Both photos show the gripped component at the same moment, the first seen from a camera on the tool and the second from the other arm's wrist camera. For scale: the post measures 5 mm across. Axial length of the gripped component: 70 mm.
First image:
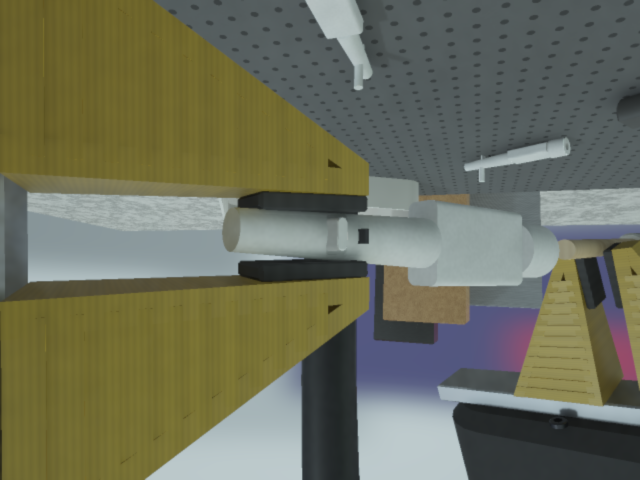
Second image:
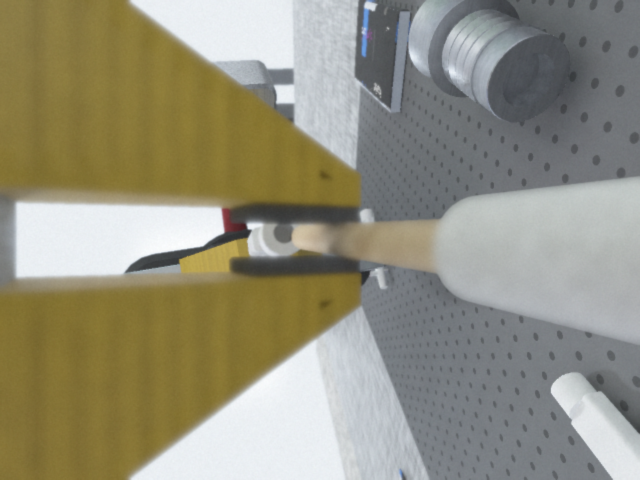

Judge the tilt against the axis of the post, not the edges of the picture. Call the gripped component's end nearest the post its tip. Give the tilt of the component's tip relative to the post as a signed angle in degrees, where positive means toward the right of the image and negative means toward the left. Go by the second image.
-4°
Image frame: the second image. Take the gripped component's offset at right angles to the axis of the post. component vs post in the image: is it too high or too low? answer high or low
high
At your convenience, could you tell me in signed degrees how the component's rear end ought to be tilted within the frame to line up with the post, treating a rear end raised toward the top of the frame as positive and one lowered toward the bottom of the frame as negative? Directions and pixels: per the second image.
+7°
